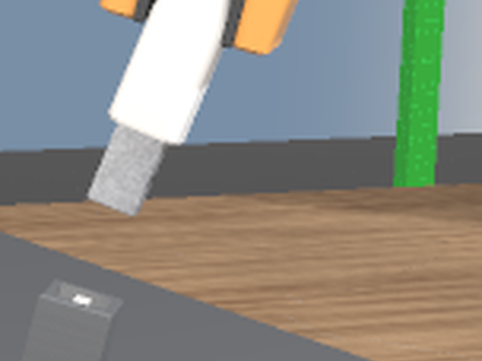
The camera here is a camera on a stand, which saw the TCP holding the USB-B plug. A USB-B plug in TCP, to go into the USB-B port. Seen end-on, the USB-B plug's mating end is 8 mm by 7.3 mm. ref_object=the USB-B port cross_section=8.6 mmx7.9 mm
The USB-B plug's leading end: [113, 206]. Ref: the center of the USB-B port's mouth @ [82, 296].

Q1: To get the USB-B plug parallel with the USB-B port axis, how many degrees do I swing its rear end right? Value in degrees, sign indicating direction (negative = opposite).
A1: -8
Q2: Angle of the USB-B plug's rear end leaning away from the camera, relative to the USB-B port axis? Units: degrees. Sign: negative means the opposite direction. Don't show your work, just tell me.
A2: 5
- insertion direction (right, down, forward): [-0.24, 0.93, 0.28]
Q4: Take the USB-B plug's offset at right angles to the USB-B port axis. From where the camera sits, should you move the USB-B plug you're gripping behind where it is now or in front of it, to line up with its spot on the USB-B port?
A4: In front
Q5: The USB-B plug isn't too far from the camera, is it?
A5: Yes, it is.
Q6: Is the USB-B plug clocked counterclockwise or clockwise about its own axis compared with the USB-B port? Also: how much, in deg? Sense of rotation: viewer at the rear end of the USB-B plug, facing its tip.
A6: Can't tell exactly from this view: probably between 15° clockwise and 13° counterclockwise. A closer look or another angle would help.
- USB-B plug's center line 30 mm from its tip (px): [192, 17]
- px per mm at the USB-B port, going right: 6.9
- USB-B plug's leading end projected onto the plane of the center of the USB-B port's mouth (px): [92, 281]
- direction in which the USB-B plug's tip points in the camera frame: [-0.38, 0.91, 0.20]
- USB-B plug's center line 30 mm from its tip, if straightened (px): [166, 9]
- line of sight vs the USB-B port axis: 76°
